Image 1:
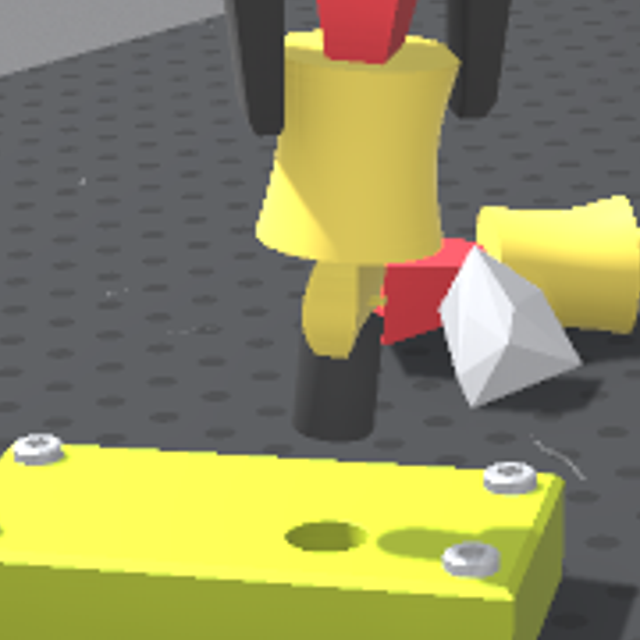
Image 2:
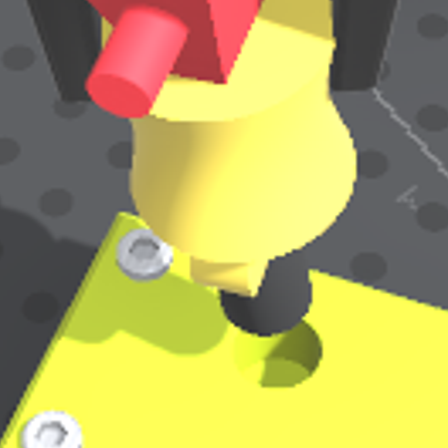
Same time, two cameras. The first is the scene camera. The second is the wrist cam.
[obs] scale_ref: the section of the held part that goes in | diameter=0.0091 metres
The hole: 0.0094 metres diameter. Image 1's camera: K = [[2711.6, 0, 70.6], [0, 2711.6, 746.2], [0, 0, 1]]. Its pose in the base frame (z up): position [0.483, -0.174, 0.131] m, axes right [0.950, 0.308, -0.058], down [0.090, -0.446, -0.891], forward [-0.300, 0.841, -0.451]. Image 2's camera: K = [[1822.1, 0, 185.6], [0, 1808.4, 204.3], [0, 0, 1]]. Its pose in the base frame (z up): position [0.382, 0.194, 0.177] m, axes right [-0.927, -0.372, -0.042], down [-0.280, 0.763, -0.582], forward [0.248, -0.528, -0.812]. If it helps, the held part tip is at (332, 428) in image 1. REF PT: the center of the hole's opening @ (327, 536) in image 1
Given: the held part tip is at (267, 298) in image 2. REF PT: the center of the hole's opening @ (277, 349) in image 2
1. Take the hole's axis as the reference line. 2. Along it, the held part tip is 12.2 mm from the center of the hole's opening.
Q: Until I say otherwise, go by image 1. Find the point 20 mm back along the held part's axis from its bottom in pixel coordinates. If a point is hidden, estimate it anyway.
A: (348, 252)
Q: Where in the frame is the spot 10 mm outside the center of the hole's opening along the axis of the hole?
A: (326, 452)
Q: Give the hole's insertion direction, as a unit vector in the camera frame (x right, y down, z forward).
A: [0.06, 0.89, 0.45]
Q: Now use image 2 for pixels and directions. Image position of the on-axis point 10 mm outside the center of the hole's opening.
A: (276, 297)
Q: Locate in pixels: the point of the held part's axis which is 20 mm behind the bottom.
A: (244, 180)
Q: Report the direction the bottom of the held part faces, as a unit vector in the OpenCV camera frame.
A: [0.14, 0.58, 0.80]
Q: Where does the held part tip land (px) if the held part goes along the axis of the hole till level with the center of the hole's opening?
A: (267, 361)
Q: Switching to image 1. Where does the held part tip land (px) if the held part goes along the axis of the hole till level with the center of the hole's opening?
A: (334, 530)
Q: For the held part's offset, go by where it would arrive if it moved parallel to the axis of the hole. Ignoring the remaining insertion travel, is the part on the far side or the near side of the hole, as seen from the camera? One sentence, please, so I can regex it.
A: It is on the far side.
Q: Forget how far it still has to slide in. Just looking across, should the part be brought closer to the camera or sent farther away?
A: closer
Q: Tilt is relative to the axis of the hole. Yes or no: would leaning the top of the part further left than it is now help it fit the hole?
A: yes
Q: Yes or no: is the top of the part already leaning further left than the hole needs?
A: no
